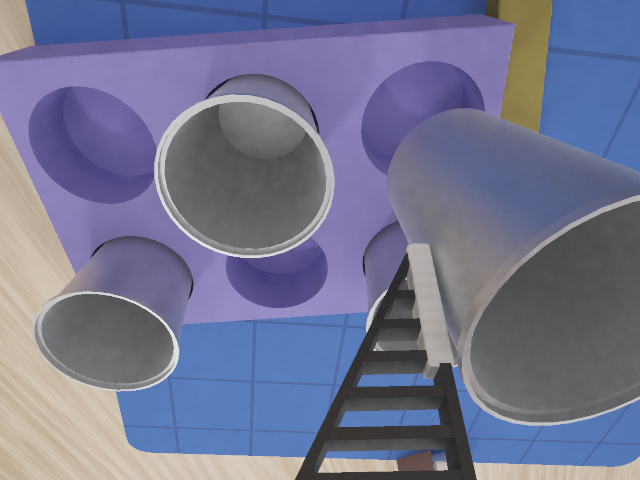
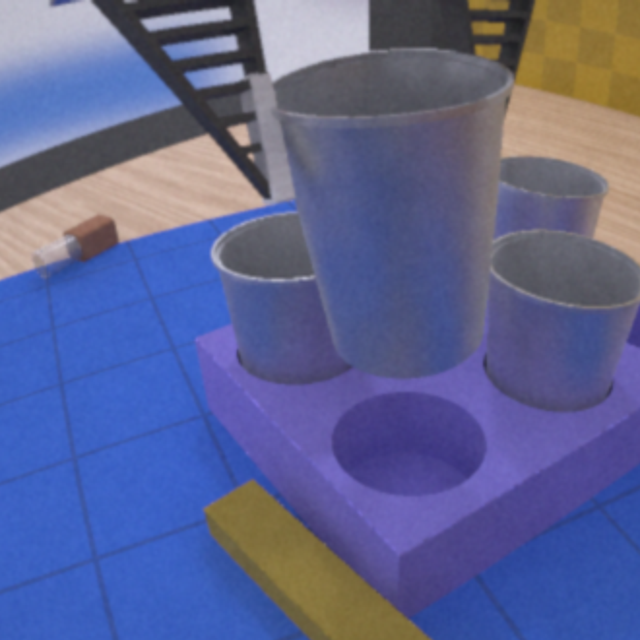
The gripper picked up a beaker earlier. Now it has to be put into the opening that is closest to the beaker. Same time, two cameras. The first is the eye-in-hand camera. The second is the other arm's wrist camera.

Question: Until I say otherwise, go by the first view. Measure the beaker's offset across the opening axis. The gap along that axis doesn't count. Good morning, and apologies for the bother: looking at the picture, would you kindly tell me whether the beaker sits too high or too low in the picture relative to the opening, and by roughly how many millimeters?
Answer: Too low, by 3 mm
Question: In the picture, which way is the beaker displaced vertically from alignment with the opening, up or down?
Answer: Down
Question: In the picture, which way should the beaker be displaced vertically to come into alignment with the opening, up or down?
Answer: Up
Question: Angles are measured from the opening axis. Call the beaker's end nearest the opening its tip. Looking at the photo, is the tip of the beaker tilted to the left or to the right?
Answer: To the left.
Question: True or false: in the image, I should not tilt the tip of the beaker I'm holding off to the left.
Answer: True
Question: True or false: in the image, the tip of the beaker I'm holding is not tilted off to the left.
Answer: False
